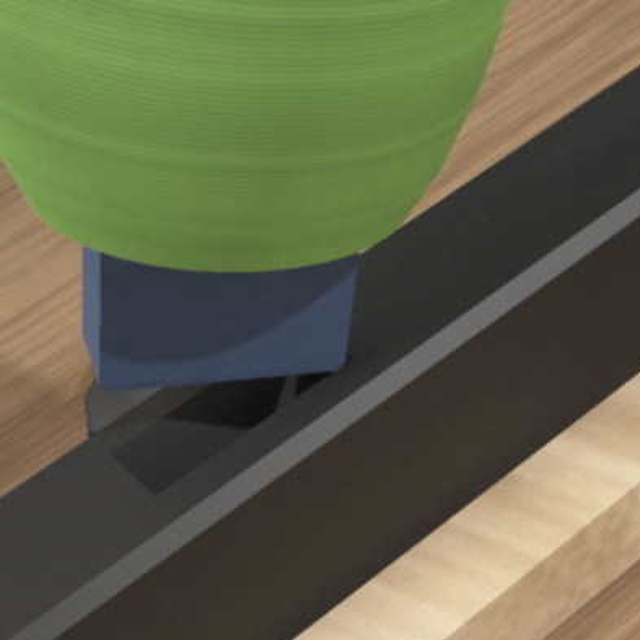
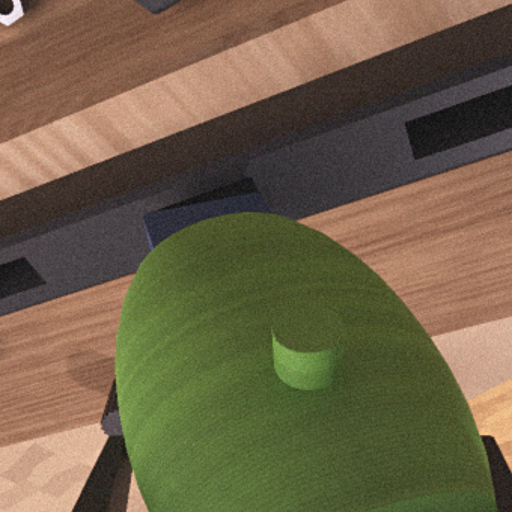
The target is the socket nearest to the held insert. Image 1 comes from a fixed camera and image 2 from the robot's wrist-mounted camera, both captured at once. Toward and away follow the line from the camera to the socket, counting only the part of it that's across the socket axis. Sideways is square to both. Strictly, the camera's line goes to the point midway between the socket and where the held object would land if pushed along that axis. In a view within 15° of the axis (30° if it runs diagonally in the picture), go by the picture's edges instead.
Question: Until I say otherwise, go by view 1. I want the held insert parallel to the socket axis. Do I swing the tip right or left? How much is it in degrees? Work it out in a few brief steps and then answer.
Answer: Tip at (215, 357)
30 mm back along its center line: (229, 137)
If it were straight, that would be at (124, 157)
The difference has a component of 104.5 px right
At about 9.9 px/mm, that's 104.5 / 9.9 = 10.6 mm
Its rear end leans asin(10.6 / 30) = 21° that way, so its tip points left
Answer: right, 21°
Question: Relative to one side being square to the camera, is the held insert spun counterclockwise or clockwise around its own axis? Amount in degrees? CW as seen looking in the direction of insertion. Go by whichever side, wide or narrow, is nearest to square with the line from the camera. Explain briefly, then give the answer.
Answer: Across its tip, its midline runs from (97, 368) to (327, 348)
Square to the camera, that would run from (94, 346) to (332, 369)
So it's rolled about 17° counterclockwise
Answer: counterclockwise, 17°
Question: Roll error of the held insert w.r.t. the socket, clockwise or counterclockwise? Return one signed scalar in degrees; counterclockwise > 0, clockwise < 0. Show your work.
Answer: Across its tip, its midline runs from (97, 368) to (327, 348)
Matched to the socket, that would run from (113, 394) to (309, 324)
So it's rolled about 20° clockwise
Answer: -20
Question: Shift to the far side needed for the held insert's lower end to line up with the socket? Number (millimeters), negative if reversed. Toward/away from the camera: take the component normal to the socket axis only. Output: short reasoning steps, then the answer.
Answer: View 1: tip at (215, 357), socket at (233, 404)
View 2: tip at (203, 218), socket at (206, 211)
Let g be the gap along the axis, d the offset away from view 1's camera, and s the offset to the right in view 1
s ≈ 0.4 mm
In view 1 it looks 5.7 mm out along the axis: 0.71 g + 0.7 d = 5.7
In view 2 it looks 1.6 mm out along the axis: 0.54 g - 0.79 d - 0.28 s = 1.6
Solving: g = 6.1 mm, d = 2.0 mm
Answer: -2.0
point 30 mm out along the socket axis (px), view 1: (146, 214)
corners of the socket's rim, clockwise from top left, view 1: (109, 453), (305, 319), (353, 357), (155, 496)
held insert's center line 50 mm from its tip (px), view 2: (268, 355)
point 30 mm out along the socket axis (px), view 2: (189, 287)
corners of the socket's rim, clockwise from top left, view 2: (146, 213), (251, 176), (267, 209), (165, 243)
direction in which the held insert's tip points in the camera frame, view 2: [-0.34, -0.64, 0.68]
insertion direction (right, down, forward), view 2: [0.01, -0.69, 0.72]
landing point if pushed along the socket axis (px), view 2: (206, 204)
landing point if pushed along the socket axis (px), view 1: (231, 392)
